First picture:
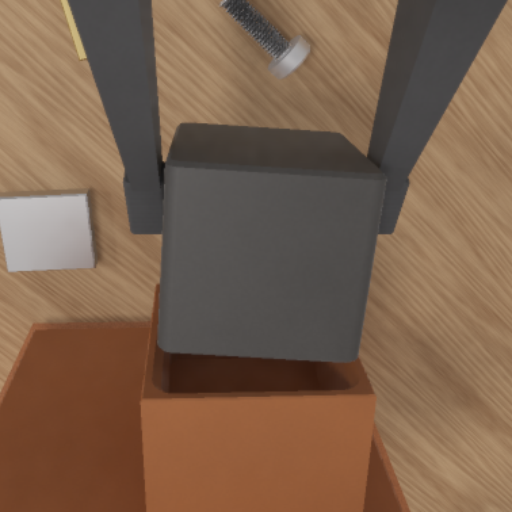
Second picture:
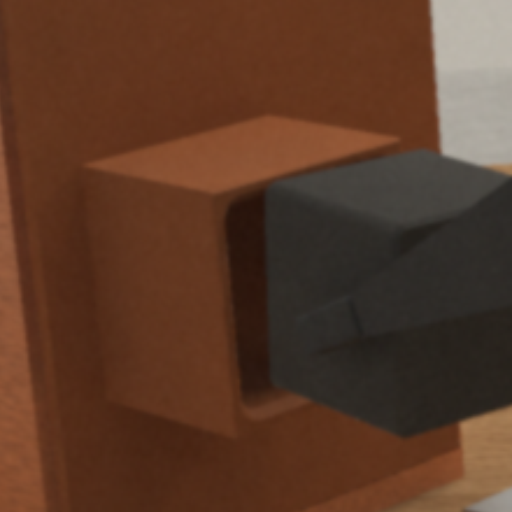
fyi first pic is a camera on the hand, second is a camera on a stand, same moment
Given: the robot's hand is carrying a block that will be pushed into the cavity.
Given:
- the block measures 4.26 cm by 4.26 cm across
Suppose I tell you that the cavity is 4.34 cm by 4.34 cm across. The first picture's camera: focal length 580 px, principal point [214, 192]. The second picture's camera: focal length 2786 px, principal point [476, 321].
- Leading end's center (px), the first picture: [252, 310]
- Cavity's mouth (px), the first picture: [249, 330]
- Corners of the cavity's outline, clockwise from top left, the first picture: [168, 289], [316, 287], [354, 383], [159, 387]
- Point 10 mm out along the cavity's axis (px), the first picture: [249, 296]
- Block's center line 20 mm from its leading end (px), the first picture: [259, 233]
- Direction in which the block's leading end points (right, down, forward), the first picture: [-0.07, 0.95, 0.29]
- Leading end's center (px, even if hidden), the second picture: [349, 265]
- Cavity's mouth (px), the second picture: [319, 286]
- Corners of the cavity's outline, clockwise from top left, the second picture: [229, 207], [388, 160], [403, 358], [248, 414]
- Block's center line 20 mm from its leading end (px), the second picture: [412, 288]
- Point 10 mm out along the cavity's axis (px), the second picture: [352, 293]
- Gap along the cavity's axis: 9.6 mm
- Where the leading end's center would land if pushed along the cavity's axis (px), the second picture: [317, 258]
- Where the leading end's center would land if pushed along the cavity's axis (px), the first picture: [251, 343]
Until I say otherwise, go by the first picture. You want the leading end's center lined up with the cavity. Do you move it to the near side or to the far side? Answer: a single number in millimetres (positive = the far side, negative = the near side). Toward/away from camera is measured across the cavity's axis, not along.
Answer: 5.8
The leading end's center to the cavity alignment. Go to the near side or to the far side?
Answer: Far side
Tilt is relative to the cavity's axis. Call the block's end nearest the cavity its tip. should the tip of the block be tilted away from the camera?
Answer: yes
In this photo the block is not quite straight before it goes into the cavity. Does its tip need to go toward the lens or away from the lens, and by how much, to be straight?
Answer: Away from the lens, 3.5°
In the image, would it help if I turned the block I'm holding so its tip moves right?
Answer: Yes
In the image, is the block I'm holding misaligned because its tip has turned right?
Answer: No
